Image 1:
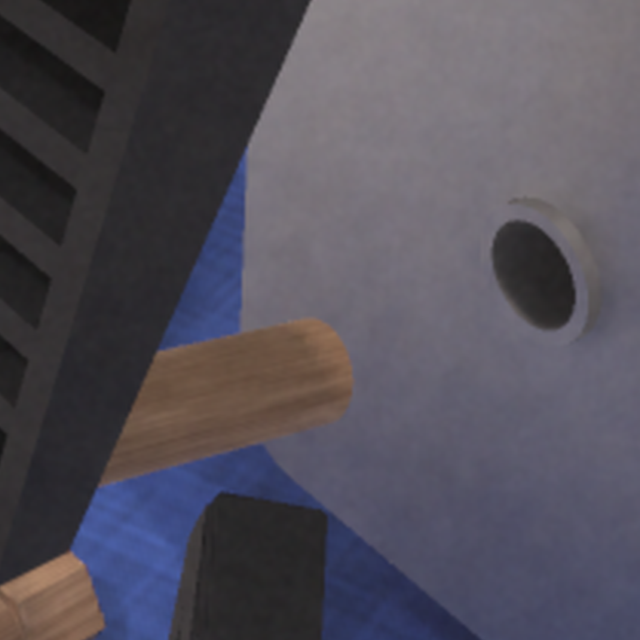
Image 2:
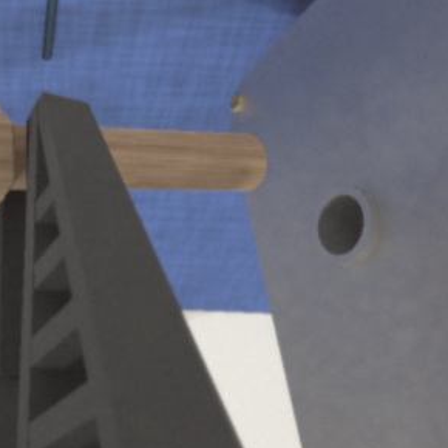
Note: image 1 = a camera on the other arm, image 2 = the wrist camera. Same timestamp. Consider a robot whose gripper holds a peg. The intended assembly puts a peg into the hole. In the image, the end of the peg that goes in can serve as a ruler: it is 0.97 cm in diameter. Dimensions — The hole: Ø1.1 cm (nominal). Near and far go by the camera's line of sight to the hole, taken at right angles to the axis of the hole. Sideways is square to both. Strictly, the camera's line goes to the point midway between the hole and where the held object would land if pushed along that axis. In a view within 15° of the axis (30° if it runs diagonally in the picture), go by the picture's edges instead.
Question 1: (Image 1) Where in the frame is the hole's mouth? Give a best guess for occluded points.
[532, 275]

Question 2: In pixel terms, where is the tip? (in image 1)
[315, 371]

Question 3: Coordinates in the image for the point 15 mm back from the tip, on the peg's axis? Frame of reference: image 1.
[186, 403]

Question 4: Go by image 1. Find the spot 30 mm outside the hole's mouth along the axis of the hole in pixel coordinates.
[282, 399]

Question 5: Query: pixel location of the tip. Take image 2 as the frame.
[245, 162]

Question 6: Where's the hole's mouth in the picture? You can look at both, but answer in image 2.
[339, 224]

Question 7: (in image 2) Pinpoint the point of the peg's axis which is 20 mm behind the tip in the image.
[144, 159]

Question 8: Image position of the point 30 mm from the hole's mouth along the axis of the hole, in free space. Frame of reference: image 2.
[189, 188]

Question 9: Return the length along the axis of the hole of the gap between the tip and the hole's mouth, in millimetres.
21.7

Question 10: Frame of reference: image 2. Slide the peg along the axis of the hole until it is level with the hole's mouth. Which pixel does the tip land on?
[353, 189]

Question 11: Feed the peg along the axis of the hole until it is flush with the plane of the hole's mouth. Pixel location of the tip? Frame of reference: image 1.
[490, 285]

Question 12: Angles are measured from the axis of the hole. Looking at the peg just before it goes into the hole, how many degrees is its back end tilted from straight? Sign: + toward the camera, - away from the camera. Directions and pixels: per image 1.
+10.2°

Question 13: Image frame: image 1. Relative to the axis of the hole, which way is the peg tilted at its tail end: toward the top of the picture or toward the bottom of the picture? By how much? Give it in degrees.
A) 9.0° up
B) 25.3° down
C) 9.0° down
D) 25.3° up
A

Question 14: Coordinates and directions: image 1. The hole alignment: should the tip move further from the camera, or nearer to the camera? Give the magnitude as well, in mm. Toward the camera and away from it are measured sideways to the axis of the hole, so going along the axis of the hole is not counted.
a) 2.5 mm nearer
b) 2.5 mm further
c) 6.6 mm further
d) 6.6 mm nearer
d

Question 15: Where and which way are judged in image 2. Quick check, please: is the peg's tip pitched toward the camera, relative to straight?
No
